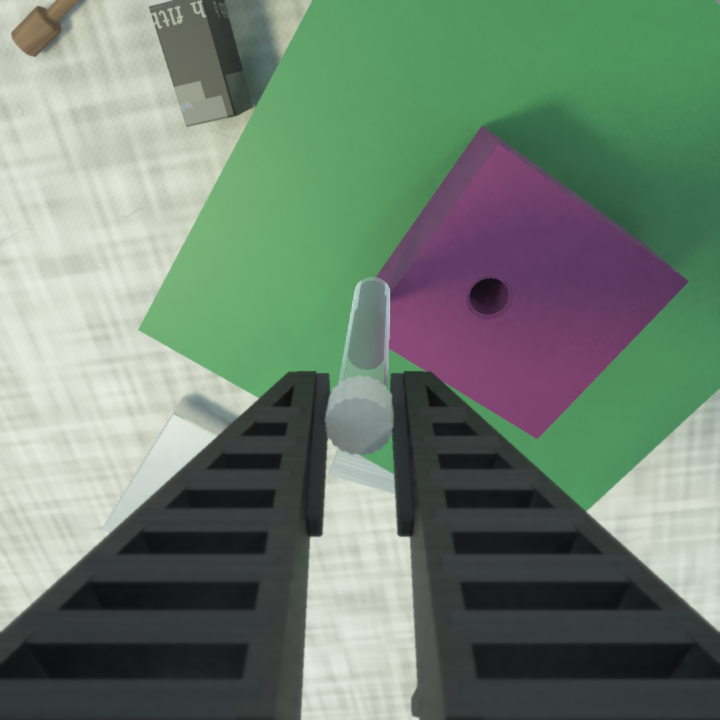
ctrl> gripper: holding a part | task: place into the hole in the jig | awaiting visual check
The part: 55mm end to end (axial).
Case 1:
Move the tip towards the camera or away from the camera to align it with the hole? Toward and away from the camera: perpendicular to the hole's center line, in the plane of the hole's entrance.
Away
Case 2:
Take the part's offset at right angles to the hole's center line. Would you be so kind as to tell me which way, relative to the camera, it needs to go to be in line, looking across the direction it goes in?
Away from the camera
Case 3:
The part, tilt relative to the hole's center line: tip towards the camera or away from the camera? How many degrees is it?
0 degrees
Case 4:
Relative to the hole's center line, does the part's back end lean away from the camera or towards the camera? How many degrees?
0 degrees
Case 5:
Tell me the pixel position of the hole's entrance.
x=489, y=297
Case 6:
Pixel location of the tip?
x=372, y=292
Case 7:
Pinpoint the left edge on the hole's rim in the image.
x=469, y=300
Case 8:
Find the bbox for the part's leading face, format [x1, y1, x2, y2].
[356, 276, 388, 307]
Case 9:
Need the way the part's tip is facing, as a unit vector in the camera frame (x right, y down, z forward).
[0.05, -0.46, 0.89]
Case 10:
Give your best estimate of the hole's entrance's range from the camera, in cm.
14.8 cm
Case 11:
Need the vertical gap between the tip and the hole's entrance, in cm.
0.21 cm
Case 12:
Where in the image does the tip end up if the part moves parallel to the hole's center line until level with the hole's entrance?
x=372, y=289
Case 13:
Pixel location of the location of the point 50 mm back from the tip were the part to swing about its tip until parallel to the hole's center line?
x=360, y=408
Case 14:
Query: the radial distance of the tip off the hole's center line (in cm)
2.65 cm
